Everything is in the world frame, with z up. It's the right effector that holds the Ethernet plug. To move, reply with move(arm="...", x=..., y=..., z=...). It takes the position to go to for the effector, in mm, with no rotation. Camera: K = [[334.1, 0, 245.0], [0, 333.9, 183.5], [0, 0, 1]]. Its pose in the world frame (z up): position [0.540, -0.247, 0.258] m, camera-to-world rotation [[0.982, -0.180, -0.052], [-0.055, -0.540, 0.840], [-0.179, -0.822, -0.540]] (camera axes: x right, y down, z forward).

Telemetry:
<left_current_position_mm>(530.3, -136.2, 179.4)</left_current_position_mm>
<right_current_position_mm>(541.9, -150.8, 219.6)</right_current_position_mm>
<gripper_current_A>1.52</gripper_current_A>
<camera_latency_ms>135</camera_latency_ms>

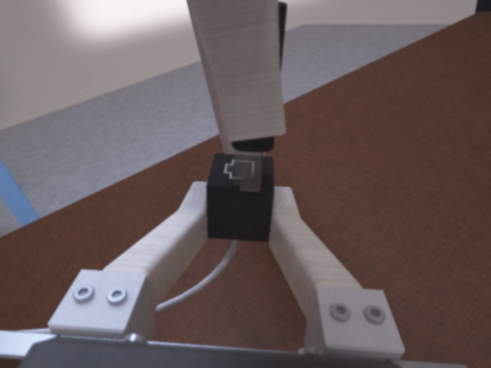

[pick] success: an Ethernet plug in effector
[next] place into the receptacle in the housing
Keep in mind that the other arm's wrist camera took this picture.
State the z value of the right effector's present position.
219.6 mm
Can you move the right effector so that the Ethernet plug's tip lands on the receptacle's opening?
move(arm="right", x=539.7, y=-141.6, z=219.9)
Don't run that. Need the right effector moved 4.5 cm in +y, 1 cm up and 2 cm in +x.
move(arm="right", x=561.9, y=-105.8, z=229.6)
